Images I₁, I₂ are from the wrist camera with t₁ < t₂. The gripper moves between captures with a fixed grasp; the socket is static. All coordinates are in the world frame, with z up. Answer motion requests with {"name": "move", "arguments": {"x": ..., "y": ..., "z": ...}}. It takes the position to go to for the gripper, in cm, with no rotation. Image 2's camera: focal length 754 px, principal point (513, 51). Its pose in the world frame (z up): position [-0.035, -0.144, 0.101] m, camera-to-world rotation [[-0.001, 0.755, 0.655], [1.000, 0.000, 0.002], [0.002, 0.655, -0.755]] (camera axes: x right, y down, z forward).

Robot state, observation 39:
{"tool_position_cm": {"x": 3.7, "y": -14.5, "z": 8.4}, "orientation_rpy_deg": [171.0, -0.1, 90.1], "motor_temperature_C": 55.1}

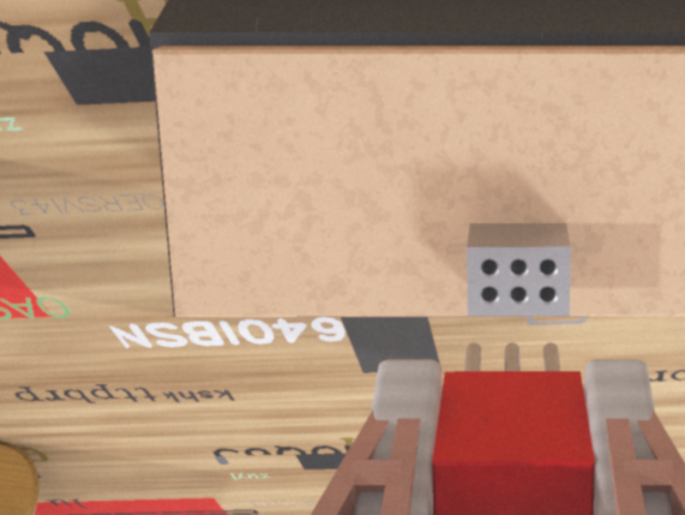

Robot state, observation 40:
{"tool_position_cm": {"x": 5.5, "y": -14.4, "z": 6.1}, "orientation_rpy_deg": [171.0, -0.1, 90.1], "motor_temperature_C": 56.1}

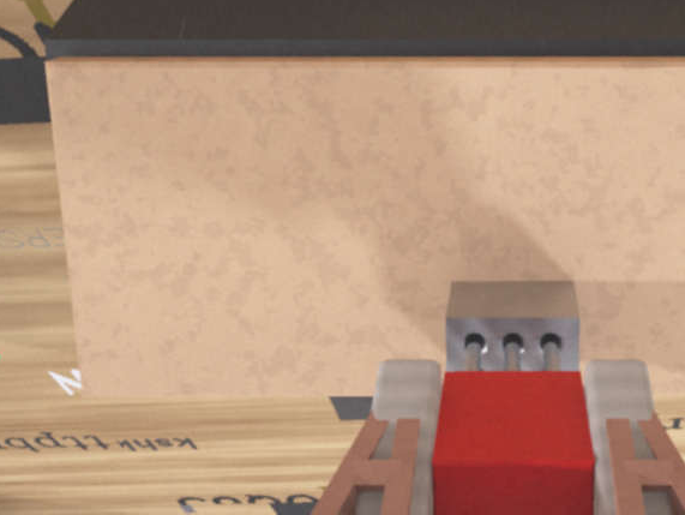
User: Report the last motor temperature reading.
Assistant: 56.1 C
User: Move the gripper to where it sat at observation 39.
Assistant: {"name": "move", "arguments": {"x": 3.7, "y": -14.5, "z": 8.4}}
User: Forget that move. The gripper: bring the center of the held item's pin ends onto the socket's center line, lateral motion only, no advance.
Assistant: {"name": "move", "arguments": {"x": 5.5, "y": -14.4, "z": 6.1}}
